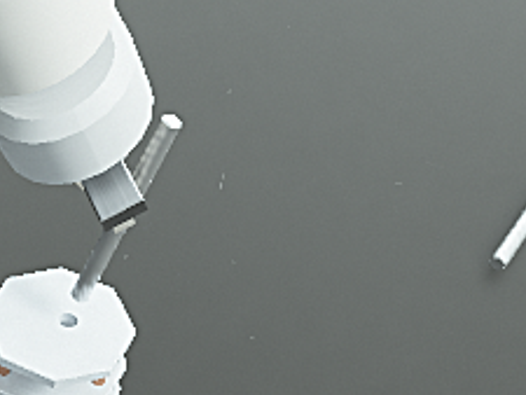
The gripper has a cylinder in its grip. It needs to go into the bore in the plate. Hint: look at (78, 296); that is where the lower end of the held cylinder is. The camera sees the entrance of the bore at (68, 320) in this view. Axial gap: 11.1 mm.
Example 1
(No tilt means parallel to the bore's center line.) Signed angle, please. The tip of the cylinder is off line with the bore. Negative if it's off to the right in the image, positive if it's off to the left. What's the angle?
13°
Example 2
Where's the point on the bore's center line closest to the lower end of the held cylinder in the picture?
(72, 298)
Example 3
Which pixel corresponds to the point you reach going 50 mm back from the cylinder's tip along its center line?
(137, 186)
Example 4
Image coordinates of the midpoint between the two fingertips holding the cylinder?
(118, 215)
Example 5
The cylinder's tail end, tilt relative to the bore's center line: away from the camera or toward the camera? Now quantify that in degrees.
Away, 8°
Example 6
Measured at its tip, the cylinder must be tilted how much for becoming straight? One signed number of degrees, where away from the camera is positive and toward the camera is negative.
+8°
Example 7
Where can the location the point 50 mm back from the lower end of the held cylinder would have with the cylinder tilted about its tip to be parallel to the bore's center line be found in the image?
(101, 189)
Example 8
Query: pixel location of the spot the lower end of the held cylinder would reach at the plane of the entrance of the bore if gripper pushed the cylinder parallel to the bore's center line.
(74, 318)
